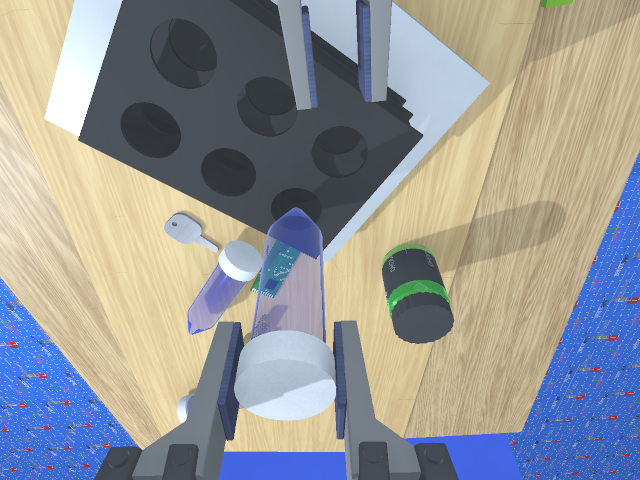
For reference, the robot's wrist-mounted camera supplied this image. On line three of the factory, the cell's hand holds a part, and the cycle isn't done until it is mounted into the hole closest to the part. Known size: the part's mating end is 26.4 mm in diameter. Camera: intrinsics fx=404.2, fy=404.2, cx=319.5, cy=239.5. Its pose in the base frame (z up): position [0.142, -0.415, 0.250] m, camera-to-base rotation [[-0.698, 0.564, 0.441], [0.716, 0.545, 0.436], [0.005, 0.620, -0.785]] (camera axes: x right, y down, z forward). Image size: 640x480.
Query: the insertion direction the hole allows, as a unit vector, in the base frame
[0.00, 0.00, -1.00]
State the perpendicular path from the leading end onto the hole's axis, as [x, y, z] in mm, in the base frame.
[0.0, 0.0, 0.0]
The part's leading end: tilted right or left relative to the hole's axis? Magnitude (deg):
0°
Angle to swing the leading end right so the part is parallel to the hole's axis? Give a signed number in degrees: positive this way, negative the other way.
0
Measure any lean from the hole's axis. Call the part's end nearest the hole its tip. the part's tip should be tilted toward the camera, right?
yes
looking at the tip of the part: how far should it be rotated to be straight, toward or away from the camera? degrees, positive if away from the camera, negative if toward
-3°
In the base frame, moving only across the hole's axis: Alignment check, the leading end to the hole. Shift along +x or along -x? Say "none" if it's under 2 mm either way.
none
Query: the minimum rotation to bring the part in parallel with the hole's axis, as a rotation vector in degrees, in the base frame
[-2, 2, 0]
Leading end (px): [296, 213]
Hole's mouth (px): [296, 209]
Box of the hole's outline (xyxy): [271, 187, 322, 230]
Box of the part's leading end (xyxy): [290, 207, 302, 218]
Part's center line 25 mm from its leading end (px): [294, 240]
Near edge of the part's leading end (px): [296, 207]
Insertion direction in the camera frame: [0.00, -0.62, 0.78]
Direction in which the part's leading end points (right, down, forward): [-0.02, -0.58, 0.81]
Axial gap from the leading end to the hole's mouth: 2.8 mm
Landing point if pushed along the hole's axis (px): [296, 209]
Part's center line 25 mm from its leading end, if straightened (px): [294, 242]
